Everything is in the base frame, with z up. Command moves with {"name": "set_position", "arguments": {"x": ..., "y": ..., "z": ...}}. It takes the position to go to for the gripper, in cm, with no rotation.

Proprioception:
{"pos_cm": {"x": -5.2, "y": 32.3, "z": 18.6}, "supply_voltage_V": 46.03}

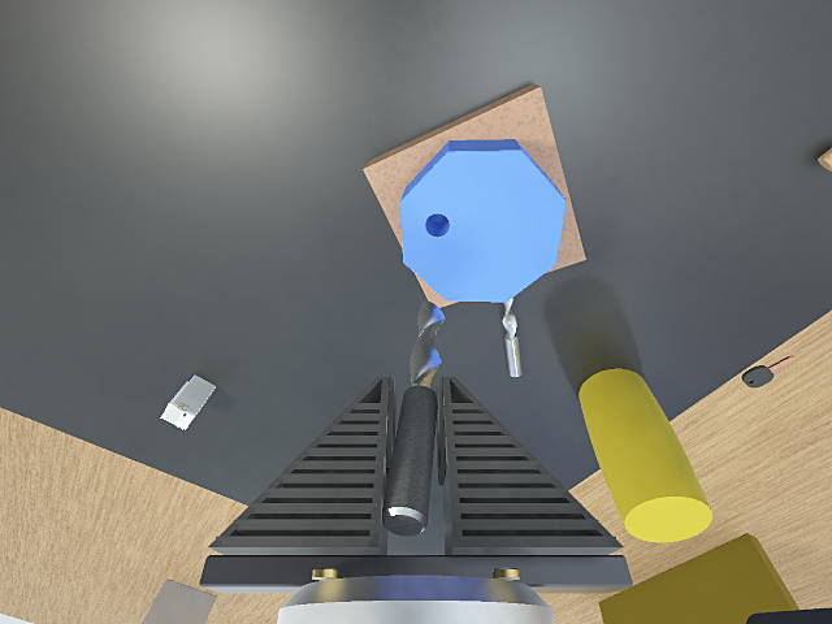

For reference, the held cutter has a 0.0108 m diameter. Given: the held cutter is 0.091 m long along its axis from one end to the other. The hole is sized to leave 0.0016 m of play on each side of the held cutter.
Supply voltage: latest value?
46.03 V
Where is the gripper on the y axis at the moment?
32.3 cm
